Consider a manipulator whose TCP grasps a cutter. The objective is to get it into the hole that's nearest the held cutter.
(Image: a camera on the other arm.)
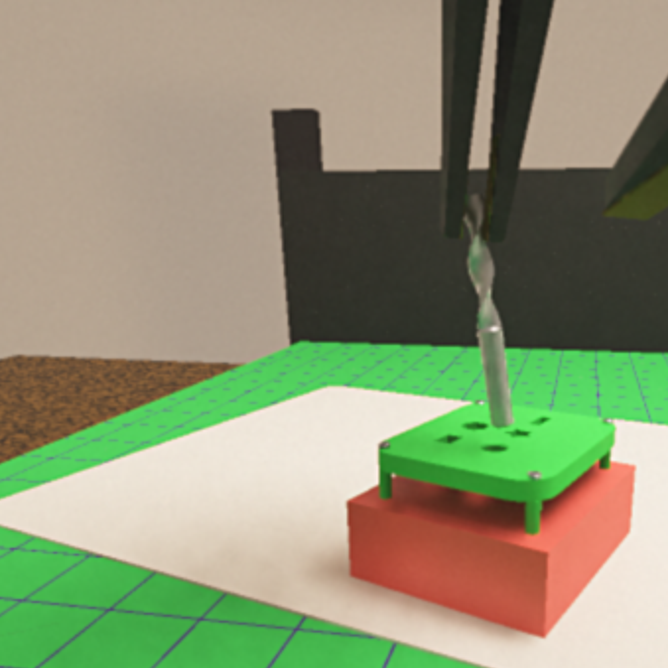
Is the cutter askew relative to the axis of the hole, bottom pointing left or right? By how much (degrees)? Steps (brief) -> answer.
Bottom at (502, 425)
50 mm back along its center line: (483, 287)
If it were straight, that would be at (505, 285)
The difference has a component of 22.1 px left
At about 2.91 px/mm, that's 22.1 / 2.91 = 7.6 mm
Its rear end leans asin(7.6 / 50) = 9° that way, so its bottom points right
Final answer: 9 degrees right

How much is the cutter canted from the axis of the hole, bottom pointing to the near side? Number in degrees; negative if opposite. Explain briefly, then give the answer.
If it were straight, the cutter would be seen about 74° from end-on
It's seen about 74° from end-on
Its rear end leans 74 - 74 = 0°
Final answer: 0

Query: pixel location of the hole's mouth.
(494, 447)

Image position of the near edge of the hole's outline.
(494, 451)

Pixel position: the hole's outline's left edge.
(482, 447)

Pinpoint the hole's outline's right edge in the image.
(507, 447)

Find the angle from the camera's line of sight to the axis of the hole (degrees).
72

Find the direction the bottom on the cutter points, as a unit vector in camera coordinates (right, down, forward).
[0.15, 0.95, 0.29]

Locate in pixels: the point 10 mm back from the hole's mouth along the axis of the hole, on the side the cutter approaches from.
(495, 421)

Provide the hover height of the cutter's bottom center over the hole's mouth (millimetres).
9.0

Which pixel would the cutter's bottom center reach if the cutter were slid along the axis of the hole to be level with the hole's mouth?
(502, 448)
